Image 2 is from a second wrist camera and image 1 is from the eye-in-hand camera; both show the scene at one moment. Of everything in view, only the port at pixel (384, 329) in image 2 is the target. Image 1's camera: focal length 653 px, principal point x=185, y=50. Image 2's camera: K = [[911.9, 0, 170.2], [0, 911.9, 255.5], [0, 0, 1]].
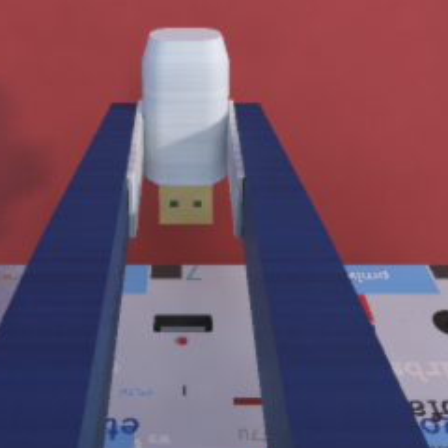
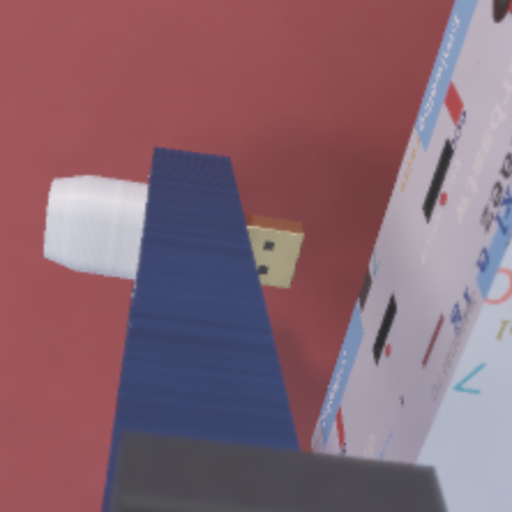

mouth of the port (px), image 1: x=183, y=323
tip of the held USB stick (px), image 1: x=185, y=219
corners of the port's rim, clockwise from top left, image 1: x=154, y=314, x=212, y=314, x=213, y=331, x=152, y=331
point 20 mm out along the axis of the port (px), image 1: x=182, y=243
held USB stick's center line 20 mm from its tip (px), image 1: x=185, y=142
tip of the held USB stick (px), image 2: x=296, y=255
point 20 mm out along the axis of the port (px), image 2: x=265, y=312
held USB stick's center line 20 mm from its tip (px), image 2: x=187, y=239
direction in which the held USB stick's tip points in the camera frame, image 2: [0.99, 0.15, 0.04]
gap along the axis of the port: 13.8 mm
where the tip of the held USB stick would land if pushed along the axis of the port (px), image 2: x=371, y=267
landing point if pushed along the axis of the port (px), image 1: x=185, y=269
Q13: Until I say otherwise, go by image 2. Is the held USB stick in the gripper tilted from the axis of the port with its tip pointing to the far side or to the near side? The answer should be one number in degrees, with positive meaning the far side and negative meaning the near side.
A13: 0
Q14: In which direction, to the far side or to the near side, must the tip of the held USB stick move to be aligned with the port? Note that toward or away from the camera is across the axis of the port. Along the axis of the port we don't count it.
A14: near side
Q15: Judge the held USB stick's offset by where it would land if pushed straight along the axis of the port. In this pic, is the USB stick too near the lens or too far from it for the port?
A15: Too far
